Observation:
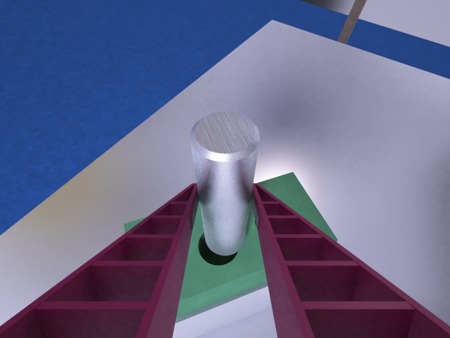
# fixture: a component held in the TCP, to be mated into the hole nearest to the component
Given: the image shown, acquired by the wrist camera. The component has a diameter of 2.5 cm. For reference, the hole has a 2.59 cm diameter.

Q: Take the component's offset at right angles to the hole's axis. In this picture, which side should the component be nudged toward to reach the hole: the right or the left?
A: It should be nudged toward the left.
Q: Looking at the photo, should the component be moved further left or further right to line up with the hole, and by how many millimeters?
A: Further left, 4.2 mm
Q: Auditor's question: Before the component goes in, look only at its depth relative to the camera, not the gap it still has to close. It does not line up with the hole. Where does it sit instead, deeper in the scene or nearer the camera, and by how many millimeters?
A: Deeper in the scene, 2.9 mm
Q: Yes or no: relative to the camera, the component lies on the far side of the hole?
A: Yes
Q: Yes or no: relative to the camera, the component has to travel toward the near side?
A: Yes
